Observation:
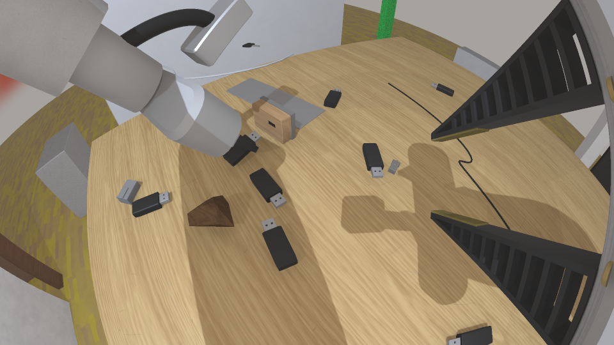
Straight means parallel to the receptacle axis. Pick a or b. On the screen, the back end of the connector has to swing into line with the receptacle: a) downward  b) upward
b
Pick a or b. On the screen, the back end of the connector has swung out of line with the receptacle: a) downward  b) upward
a
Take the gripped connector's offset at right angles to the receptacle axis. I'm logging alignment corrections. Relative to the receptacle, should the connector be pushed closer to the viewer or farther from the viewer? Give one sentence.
It should be pushed closer to the viewer.
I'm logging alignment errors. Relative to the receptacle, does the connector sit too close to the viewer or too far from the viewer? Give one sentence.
It sits too far from the viewer.
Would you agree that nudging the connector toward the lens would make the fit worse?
No
